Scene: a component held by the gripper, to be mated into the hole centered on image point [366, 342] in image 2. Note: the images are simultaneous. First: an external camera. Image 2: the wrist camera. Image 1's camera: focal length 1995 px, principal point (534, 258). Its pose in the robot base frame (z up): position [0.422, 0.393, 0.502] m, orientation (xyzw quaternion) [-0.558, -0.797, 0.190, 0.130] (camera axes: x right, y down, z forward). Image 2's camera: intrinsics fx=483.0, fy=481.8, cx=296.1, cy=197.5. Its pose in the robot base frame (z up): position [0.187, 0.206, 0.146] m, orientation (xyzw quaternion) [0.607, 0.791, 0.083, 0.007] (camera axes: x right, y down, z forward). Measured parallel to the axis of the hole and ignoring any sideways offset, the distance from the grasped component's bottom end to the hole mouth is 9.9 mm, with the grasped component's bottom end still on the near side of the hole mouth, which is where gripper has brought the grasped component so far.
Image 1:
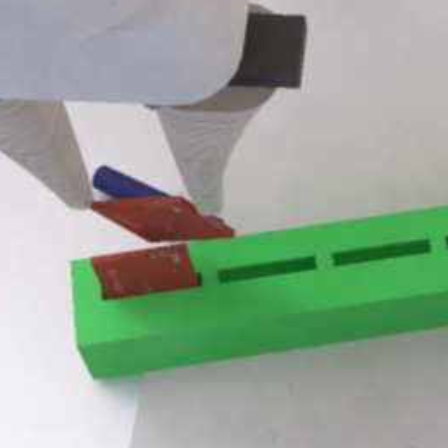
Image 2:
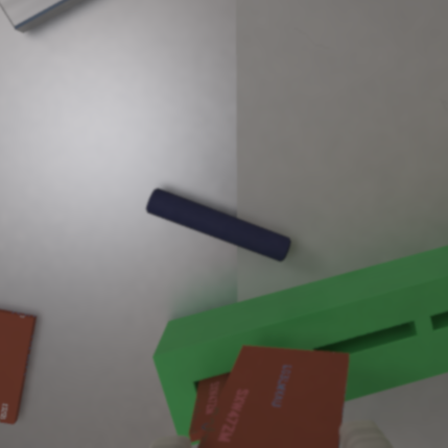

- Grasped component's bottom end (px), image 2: (295, 352)
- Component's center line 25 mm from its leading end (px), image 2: (269, 443)
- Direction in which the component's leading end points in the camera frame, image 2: [0.18, -0.34, 0.92]
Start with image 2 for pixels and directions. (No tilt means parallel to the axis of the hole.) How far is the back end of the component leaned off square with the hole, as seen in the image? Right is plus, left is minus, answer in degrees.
-18.5°
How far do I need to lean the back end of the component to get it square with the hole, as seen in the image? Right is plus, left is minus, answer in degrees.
18.5°
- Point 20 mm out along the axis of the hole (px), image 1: (257, 234)
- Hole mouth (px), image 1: (267, 269)
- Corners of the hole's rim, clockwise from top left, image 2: (313, 349), (414, 321), (417, 335), (317, 363)
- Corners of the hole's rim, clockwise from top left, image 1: (216, 269), (315, 255), (317, 268), (218, 283)
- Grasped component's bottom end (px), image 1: (192, 236)
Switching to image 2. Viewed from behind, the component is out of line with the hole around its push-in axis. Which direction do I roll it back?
Counterclockwise
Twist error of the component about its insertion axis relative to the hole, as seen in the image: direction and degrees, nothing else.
clockwise 12.3°
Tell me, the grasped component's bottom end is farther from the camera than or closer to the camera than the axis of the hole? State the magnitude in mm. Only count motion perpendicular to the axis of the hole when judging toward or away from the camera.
Closer, 9 mm
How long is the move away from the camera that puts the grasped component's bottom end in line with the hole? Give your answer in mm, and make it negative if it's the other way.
+9
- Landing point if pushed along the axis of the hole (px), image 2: (291, 333)
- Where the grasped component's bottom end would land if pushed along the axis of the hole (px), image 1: (198, 254)
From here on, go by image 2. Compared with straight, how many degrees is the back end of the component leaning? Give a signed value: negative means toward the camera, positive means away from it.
+6.7°
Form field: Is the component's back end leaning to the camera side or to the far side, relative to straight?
The back end leans 6.7° to the far side.
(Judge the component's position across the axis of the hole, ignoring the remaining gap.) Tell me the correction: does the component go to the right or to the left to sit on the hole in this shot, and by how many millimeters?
To the right, 16 millimeters
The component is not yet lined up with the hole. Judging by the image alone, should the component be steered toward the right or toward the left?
Toward the right
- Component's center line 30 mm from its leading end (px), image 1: (138, 204)
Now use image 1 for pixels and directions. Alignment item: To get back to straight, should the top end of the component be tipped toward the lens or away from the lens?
The top end should be tipped 5.3° away from the lens.
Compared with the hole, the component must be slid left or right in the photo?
Right
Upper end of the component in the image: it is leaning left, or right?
left
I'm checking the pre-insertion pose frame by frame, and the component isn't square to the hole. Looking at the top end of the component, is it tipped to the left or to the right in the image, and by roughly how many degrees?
To the left, about 18.9°
